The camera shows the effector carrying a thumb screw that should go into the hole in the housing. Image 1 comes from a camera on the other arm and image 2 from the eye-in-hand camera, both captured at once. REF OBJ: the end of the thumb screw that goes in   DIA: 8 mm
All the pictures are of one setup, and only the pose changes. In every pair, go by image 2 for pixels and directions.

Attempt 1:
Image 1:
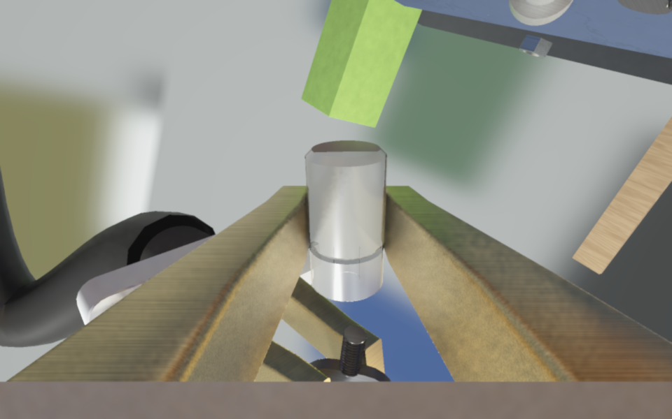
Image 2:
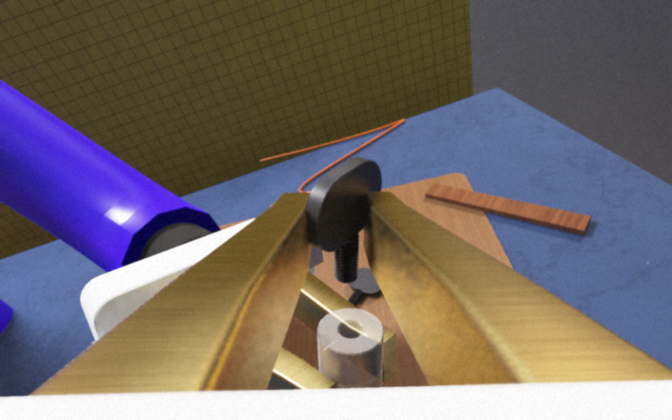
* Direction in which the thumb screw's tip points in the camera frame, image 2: [0.02, 0.85, 0.53]

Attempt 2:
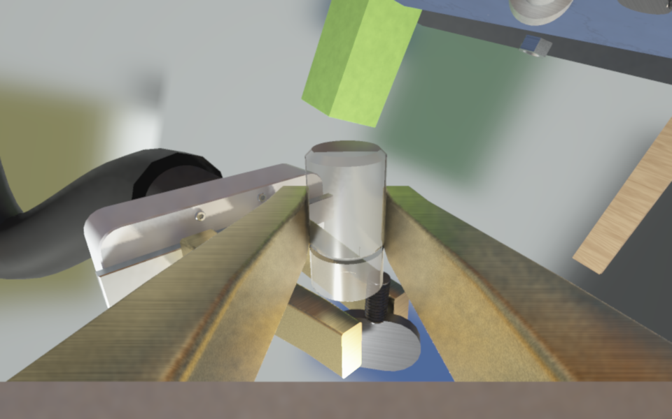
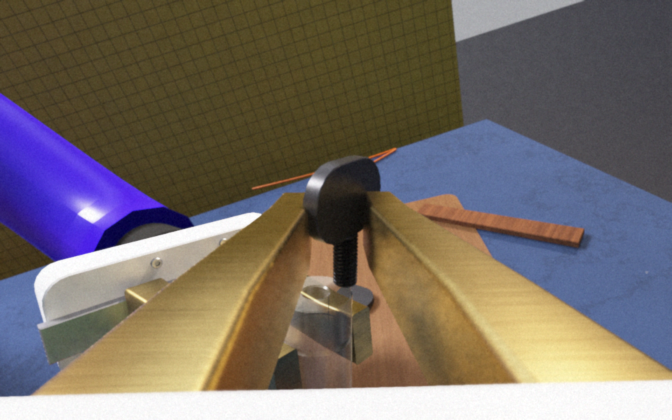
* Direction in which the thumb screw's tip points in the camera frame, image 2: [0.00, 0.94, 0.34]

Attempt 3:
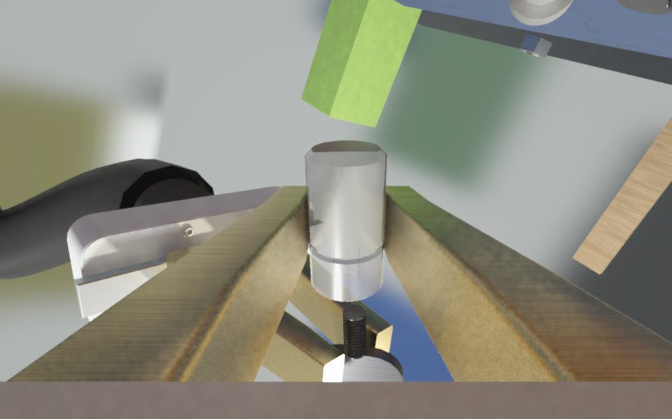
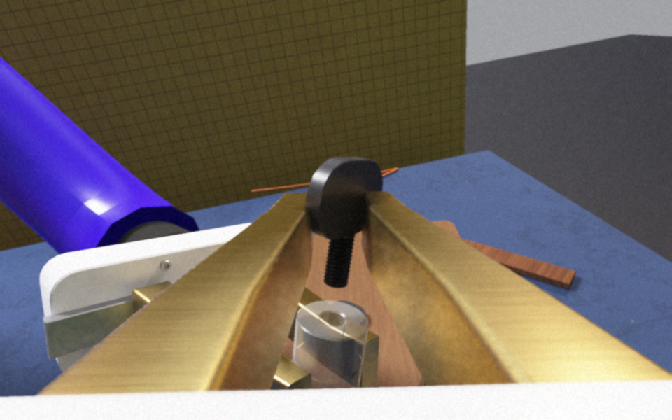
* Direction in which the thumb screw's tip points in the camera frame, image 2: [-0.13, 0.96, 0.25]
